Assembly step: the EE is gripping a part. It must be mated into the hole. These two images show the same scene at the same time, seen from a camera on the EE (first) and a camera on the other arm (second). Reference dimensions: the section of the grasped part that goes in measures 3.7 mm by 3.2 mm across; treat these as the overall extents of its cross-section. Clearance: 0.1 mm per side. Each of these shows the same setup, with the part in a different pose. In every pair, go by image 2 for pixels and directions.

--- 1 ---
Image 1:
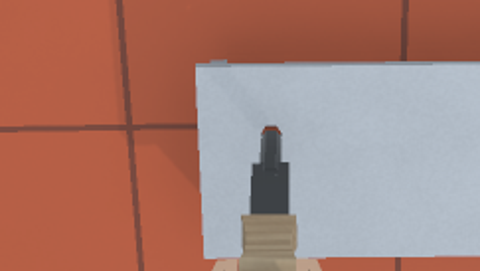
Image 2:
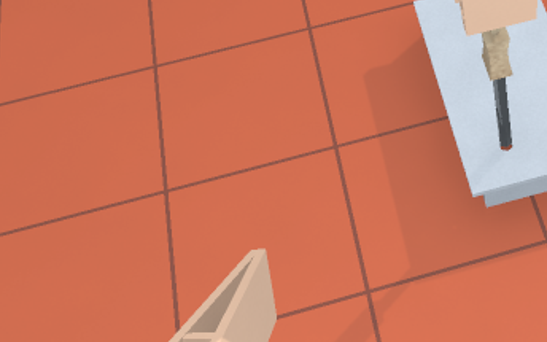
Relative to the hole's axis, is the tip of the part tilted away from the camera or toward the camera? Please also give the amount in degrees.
0°
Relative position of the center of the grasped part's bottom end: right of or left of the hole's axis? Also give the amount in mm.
0.0 mm
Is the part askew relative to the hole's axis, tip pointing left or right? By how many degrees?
0°
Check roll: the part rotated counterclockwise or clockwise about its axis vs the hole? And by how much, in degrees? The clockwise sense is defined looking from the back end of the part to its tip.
0°
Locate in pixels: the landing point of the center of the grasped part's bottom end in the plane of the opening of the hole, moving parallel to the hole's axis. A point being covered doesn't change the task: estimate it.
(506, 145)

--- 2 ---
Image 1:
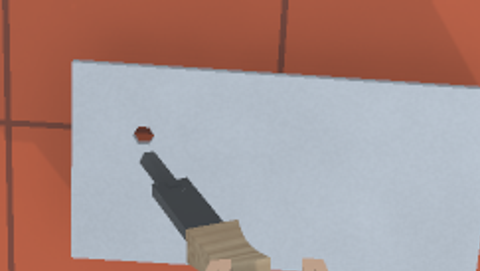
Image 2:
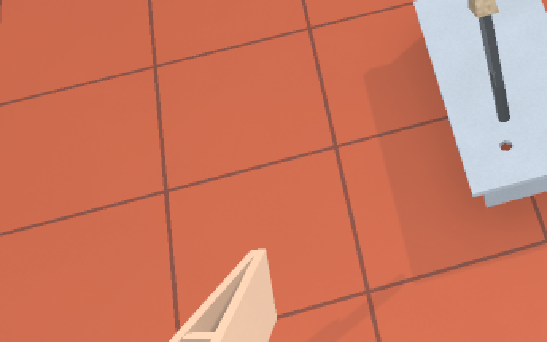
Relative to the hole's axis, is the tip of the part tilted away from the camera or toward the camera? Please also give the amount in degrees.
toward, 22°
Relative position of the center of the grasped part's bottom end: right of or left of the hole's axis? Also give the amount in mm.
right, 0.3 mm
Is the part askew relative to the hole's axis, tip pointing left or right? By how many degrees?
right, 4°
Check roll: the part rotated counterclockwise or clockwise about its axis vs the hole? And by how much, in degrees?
counterclockwise, 5°
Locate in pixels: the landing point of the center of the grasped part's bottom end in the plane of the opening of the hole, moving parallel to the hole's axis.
(506, 139)

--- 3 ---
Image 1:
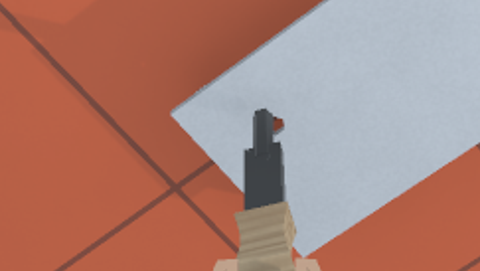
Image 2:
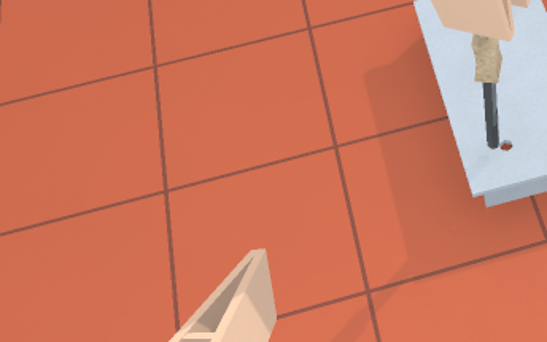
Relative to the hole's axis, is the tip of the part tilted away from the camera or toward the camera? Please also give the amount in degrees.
away, 1°
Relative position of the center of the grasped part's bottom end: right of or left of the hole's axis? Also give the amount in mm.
left, 3.5 mm
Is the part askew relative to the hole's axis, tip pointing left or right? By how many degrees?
left, 2°
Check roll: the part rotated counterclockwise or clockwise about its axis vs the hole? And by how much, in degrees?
clockwise, 23°
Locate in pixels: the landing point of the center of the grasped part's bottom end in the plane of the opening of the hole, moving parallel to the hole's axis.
(494, 148)
